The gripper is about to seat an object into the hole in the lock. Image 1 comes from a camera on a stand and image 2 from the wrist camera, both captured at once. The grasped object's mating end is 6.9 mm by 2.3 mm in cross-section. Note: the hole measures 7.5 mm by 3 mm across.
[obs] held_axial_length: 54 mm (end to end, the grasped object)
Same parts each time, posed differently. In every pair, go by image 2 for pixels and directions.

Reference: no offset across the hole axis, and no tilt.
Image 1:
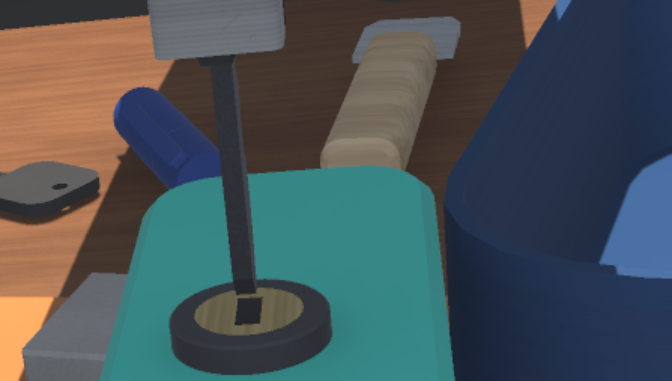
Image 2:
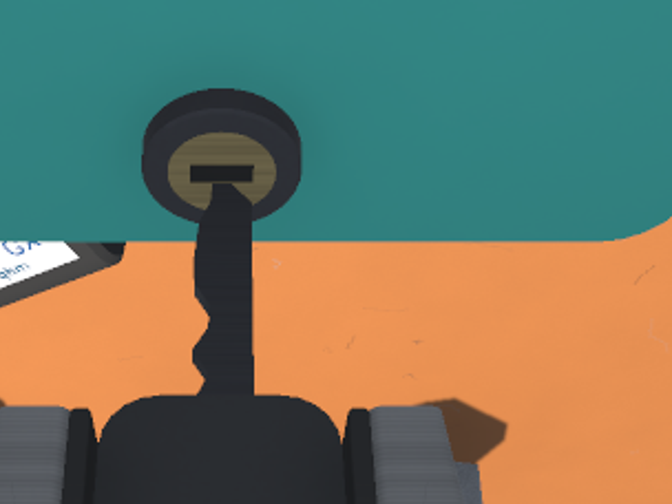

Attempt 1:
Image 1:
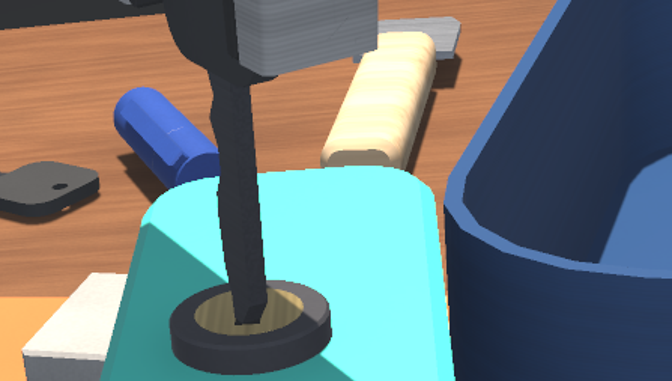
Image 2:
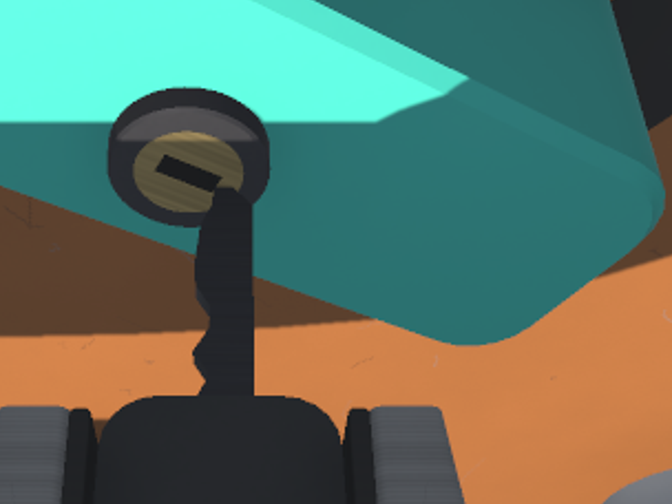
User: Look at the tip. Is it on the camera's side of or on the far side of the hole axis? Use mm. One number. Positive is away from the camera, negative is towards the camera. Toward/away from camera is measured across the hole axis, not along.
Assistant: +2

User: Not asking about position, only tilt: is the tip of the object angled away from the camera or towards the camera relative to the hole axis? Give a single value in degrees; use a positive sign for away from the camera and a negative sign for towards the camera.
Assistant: +1

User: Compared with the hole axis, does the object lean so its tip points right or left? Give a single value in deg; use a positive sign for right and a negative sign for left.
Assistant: 0

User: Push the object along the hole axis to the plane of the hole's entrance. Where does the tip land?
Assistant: (223,185)

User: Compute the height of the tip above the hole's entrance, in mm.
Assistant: 1
